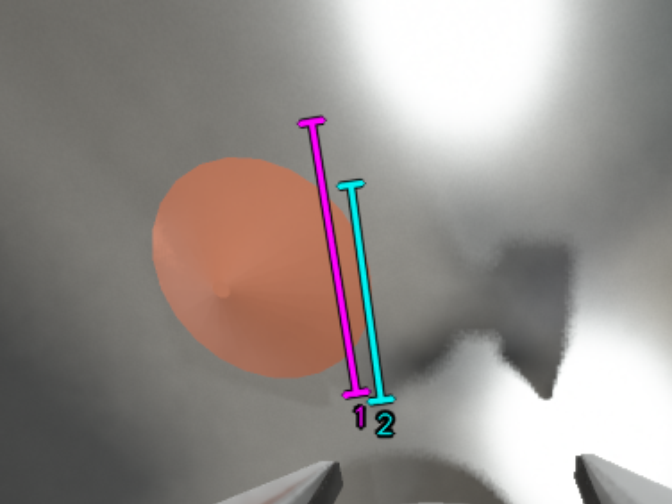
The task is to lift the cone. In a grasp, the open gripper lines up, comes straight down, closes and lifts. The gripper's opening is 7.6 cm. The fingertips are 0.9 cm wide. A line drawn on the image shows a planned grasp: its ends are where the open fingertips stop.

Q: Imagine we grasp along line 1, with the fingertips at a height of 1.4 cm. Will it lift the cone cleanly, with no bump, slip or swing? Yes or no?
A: No
